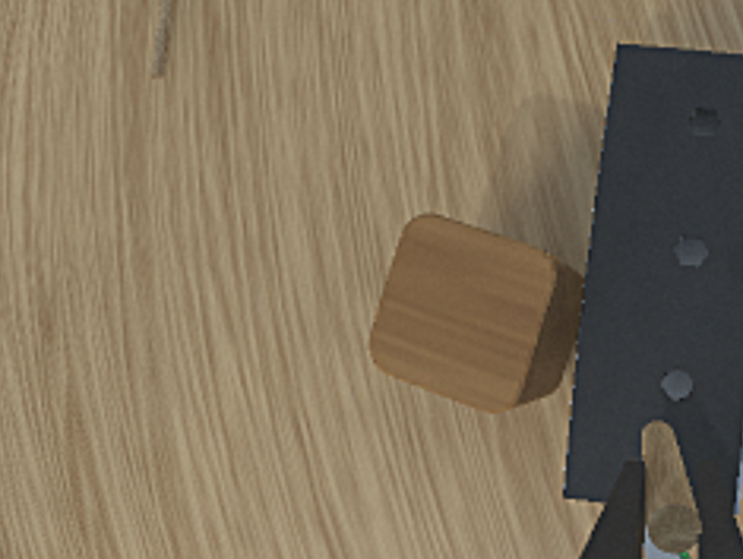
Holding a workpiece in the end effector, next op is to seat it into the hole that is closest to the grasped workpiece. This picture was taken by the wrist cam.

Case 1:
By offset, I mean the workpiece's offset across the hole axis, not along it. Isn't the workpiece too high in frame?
No
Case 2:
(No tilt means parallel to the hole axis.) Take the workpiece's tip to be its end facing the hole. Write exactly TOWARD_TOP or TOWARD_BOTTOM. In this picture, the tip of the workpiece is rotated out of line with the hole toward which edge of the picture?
TOWARD_TOP
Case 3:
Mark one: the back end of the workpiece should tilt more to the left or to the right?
left
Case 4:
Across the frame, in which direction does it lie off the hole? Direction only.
left
